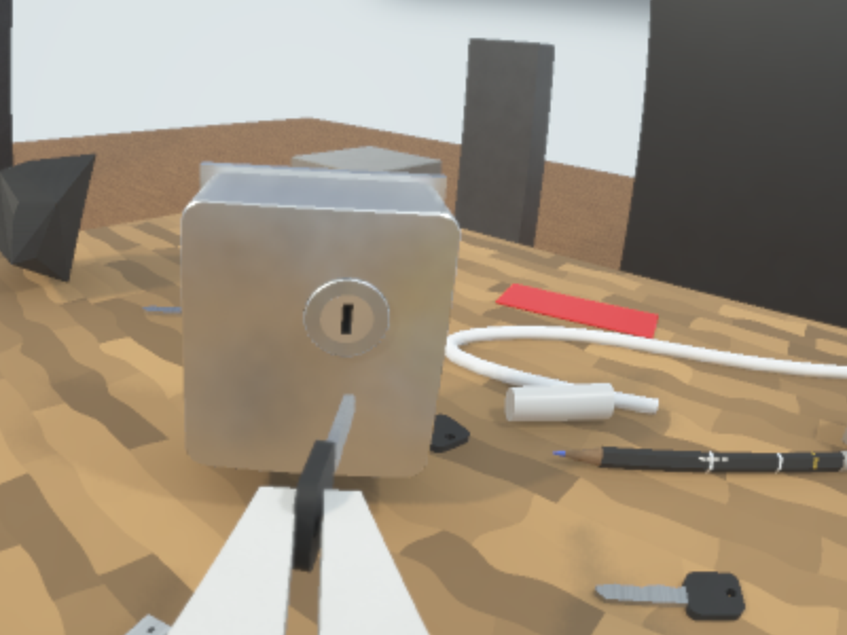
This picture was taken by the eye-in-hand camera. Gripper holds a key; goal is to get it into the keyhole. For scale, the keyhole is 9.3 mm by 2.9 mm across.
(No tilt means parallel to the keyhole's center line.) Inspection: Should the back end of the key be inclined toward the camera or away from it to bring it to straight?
The back end should be inclined 6° away from the camera.

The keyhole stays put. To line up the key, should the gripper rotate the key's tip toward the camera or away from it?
Rotate the tip 6° toward the camera.

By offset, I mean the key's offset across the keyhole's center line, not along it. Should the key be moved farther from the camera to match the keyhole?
No

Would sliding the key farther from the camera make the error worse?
Yes

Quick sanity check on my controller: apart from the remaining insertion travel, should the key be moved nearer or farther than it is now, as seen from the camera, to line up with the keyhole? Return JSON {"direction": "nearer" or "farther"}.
{"direction": "nearer"}

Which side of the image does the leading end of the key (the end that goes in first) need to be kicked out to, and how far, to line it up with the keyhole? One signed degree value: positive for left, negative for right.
10°

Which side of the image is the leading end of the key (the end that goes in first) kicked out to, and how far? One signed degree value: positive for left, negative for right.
-10°

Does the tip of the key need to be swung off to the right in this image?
No.
